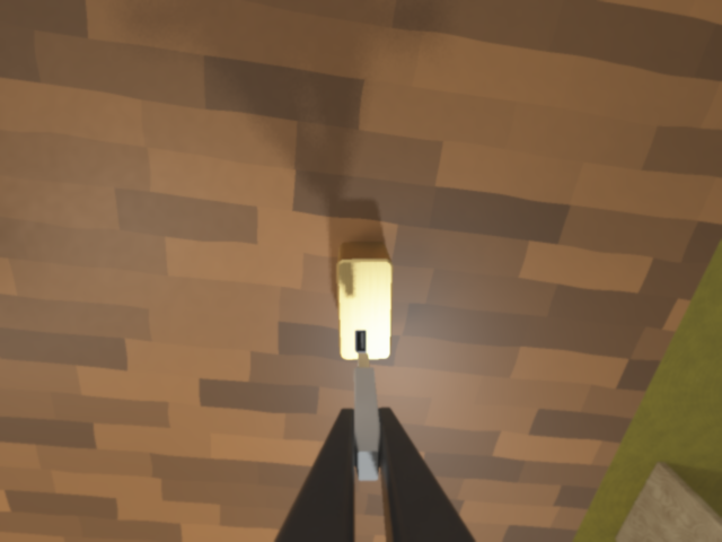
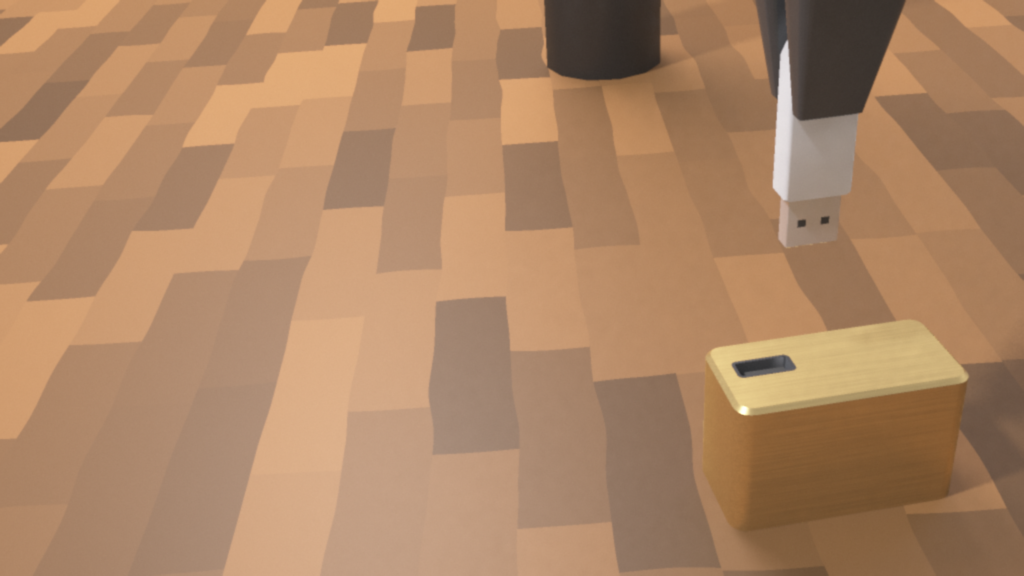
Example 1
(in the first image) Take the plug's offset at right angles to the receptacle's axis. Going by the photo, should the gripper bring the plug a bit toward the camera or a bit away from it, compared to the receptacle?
A bit away from the camera, 8.3 mm.
